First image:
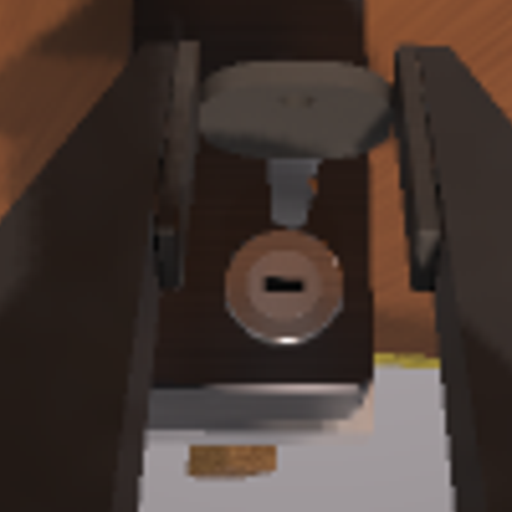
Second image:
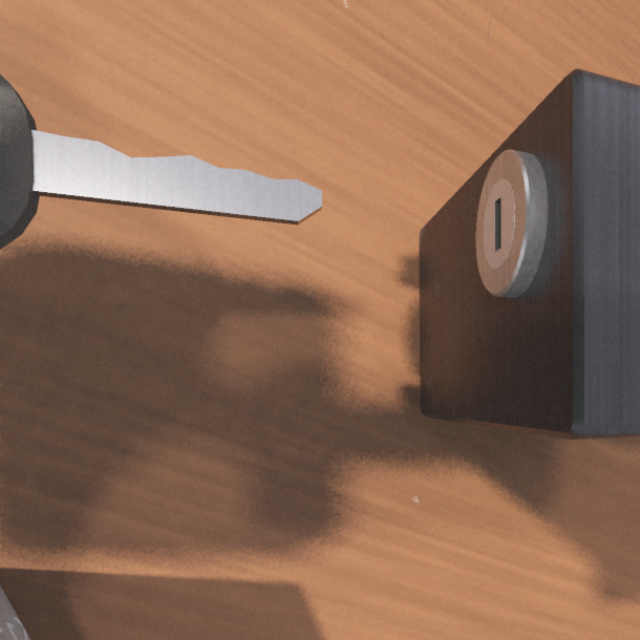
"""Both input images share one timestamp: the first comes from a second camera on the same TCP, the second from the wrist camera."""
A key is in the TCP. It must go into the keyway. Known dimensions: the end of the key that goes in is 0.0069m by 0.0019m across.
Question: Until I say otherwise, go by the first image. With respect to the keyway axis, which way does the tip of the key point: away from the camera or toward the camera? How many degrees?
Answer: 0°
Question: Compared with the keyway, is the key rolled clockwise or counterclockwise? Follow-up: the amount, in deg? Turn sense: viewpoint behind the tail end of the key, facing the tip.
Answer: 0°
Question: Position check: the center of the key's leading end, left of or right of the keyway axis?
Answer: Right
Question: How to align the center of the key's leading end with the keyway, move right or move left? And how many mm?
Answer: 1 mm left
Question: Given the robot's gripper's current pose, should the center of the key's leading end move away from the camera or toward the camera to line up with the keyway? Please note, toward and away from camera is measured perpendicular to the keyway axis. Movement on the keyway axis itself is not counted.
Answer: Toward
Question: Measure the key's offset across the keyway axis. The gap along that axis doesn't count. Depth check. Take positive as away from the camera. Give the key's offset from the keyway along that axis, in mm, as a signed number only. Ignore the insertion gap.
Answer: +4
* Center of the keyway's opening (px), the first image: (284, 284)
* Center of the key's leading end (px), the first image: (293, 220)
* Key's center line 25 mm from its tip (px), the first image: (295, 164)
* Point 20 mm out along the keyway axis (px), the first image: (284, 252)
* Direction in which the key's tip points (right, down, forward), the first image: [-0.02, 0.49, 0.87]
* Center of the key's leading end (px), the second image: (321, 200)
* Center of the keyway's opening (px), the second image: (498, 224)
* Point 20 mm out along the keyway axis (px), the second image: (359, 206)
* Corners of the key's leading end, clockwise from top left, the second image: (322, 190), (322, 206), (321, 210), (320, 195)
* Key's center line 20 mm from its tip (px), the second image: (146, 177)
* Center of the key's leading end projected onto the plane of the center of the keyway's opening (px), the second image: (489, 222)
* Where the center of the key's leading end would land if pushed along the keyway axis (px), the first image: (292, 263)
